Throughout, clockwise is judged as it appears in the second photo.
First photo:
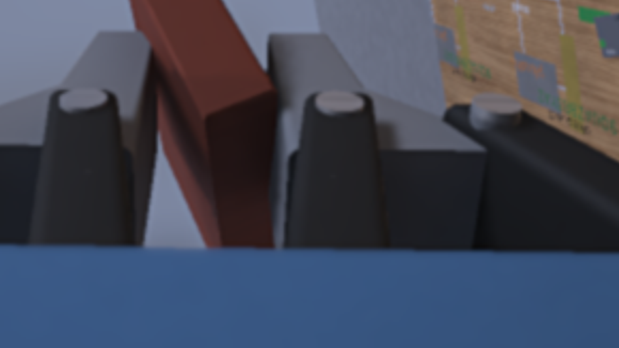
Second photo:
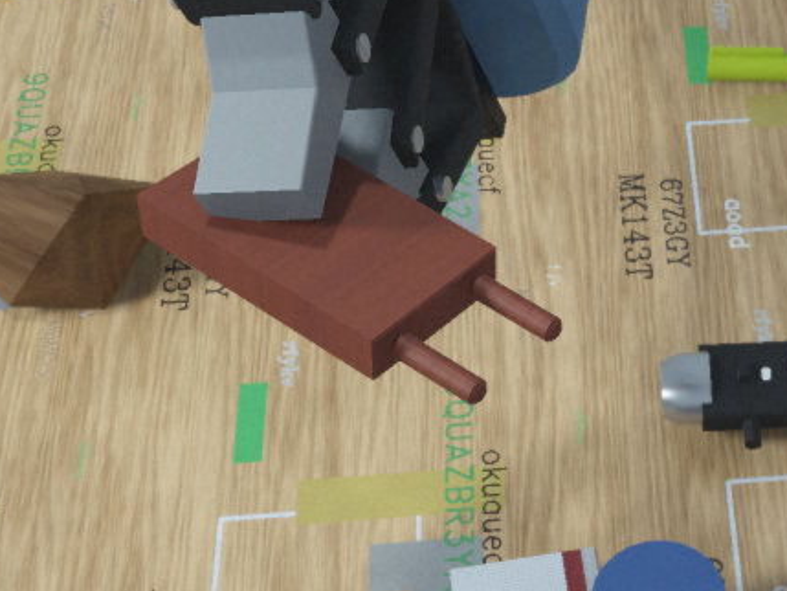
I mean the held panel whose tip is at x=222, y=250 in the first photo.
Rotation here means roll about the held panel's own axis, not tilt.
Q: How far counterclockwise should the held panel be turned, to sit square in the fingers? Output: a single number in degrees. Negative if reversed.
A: 23.6
